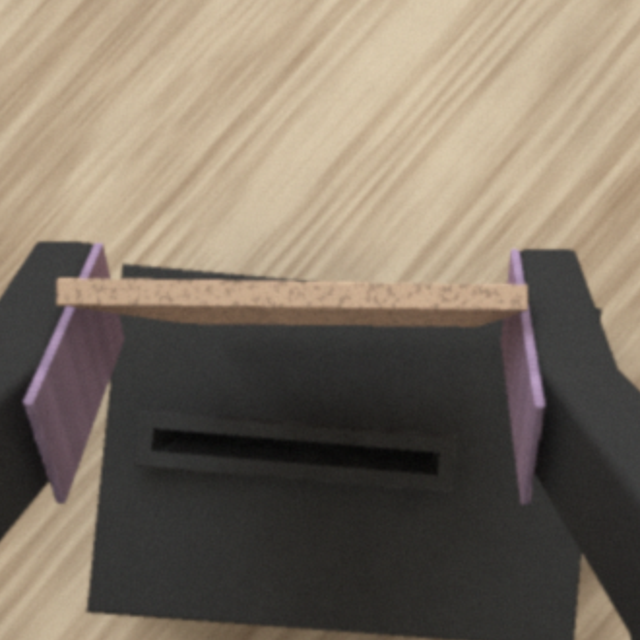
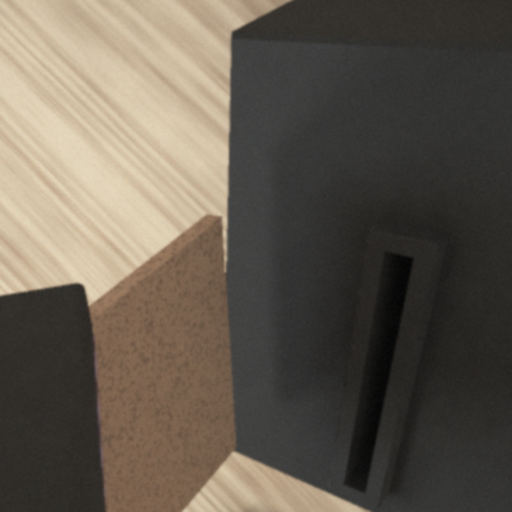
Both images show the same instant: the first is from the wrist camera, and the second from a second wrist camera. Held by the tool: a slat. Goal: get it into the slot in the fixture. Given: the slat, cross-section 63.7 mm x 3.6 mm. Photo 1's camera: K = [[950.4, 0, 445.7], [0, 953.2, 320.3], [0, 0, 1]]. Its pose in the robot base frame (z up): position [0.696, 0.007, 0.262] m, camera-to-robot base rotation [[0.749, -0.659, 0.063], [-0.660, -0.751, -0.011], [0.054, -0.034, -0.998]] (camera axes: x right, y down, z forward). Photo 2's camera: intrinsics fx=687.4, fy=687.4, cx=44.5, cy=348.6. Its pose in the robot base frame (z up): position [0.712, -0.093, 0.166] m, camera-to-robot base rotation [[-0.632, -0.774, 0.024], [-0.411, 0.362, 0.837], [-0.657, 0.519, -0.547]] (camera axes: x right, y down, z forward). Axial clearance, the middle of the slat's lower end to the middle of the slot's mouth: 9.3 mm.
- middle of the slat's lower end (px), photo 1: x=333, y=316
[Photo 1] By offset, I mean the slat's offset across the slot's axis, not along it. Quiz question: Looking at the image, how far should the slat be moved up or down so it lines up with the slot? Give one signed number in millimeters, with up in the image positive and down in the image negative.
-30 mm
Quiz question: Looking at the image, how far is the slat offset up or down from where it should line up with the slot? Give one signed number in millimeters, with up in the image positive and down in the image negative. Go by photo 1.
+30 mm
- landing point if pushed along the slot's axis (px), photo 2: x=243, y=322
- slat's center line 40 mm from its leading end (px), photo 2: x=119, y=445
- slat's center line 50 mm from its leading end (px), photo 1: x=313, y=305
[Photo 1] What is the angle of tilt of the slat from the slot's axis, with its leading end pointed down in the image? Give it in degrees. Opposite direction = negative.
0
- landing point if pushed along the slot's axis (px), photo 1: x=335, y=318
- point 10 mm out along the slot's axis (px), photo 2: x=354, y=413
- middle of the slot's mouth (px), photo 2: x=373, y=387
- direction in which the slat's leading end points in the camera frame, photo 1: [-0.05, 0.03, 1.00]
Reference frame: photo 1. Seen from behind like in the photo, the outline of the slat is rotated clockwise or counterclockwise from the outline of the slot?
counterclockwise
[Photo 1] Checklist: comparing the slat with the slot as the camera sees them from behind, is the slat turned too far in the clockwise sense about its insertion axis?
No
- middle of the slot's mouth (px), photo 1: x=296, y=451
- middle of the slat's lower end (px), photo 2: x=223, y=342
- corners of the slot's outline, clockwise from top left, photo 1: x=153, y=427, x=440, y=452, x=438, y=475, x=150, y=451
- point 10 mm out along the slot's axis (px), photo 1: x=291, y=456
